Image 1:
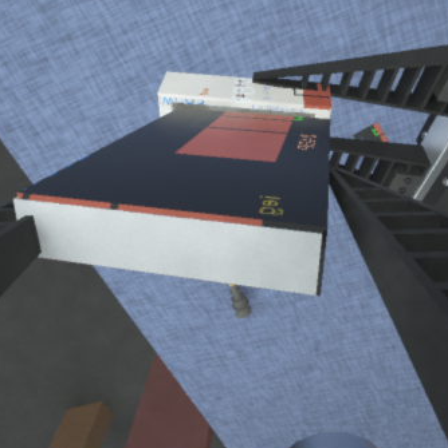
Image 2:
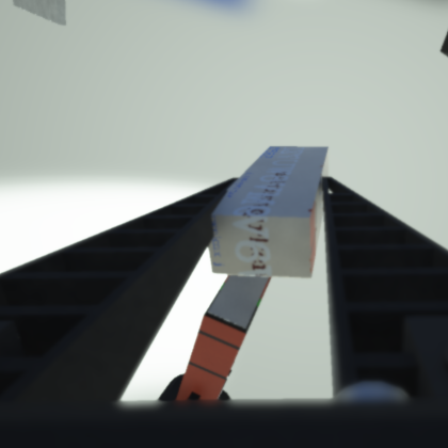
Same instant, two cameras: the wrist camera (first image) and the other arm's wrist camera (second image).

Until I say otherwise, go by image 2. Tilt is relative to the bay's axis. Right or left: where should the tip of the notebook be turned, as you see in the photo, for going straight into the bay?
left
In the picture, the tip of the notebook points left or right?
right
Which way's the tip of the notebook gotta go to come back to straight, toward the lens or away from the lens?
Away
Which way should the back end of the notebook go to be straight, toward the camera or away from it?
Toward the camera, by 14.9°.
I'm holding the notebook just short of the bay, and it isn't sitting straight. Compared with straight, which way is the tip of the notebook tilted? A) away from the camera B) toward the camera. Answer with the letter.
B
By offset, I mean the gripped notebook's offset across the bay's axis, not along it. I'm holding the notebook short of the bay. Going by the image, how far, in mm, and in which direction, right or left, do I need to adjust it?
9.9 mm, right
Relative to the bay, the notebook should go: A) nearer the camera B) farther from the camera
B
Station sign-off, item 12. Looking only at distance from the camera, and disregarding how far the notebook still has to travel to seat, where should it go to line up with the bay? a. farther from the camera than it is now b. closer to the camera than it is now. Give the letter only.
a
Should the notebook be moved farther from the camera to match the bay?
Yes
